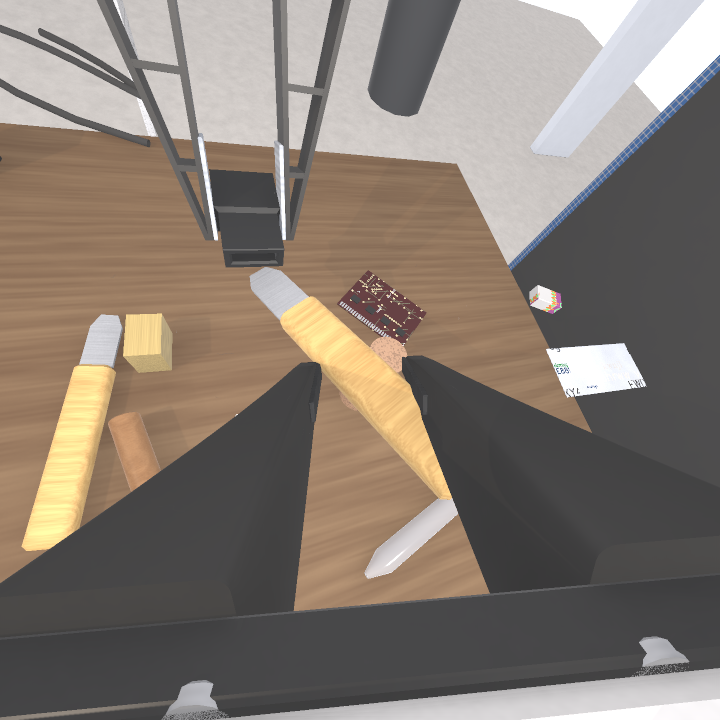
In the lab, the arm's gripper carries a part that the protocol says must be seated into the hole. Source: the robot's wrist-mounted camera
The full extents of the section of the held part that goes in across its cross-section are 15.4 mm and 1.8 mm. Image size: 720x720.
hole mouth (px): [254, 258]
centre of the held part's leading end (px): [257, 272]
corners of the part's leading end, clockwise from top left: [249, 275], [265, 266], [266, 268], [250, 277]
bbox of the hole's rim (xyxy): [231, 254, 276, 263]
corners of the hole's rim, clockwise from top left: [231, 255], [276, 254], [276, 262], [232, 263]
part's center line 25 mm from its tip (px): [287, 301]
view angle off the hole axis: 50°
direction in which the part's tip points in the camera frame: [-0.64, -0.61, 0.47]
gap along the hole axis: 3.8 mm
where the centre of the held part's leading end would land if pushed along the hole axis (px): [256, 265]
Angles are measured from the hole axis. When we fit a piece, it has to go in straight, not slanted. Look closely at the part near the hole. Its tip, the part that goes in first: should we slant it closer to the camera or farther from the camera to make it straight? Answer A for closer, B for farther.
A
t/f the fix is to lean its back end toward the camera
false
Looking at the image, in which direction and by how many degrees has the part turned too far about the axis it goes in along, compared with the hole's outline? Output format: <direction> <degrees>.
counterclockwise 14
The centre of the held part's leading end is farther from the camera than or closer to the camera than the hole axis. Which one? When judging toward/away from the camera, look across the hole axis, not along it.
farther
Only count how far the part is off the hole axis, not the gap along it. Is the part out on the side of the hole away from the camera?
Yes
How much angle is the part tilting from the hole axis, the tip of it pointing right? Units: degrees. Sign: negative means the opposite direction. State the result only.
-23
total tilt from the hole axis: 29°
